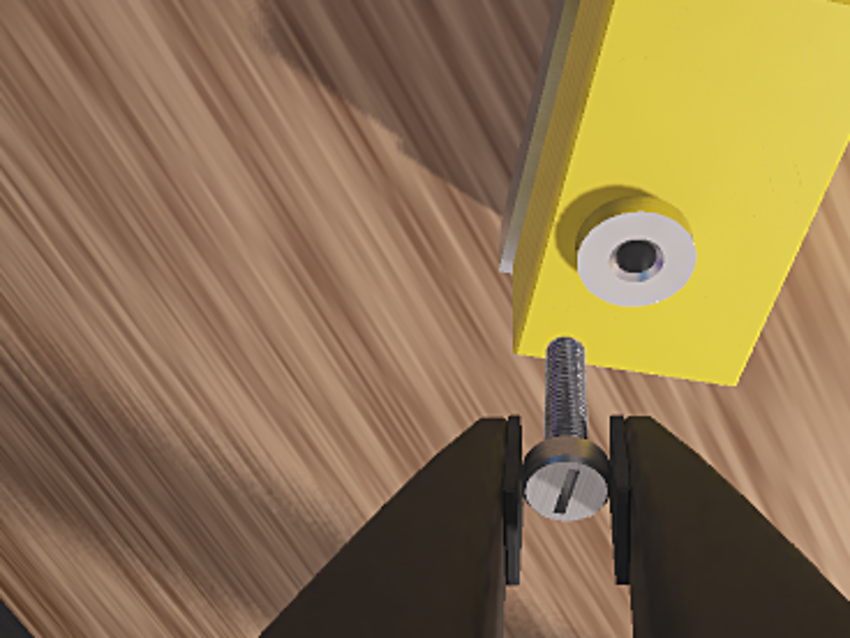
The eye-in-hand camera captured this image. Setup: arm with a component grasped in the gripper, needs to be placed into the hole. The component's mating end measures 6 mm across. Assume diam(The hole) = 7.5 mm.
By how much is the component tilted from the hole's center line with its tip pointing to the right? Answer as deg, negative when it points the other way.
1

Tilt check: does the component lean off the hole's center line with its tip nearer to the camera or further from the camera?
Further

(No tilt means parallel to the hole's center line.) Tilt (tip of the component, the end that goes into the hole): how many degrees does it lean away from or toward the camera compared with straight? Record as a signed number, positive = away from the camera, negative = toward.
6°

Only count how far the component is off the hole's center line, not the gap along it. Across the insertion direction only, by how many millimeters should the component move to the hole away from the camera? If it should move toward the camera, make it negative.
+9 mm

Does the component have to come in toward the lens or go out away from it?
out
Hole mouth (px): (636, 260)
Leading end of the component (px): (565, 351)
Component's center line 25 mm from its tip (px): (566, 470)
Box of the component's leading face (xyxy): [546, 335, 584, 366]
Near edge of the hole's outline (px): (635, 244)
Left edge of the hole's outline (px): (615, 263)
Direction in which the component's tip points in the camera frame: [0.01, -0.53, 0.85]
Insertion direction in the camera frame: [-0.02, -0.60, 0.80]
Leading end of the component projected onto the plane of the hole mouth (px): (559, 228)
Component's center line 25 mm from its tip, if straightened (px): (572, 482)
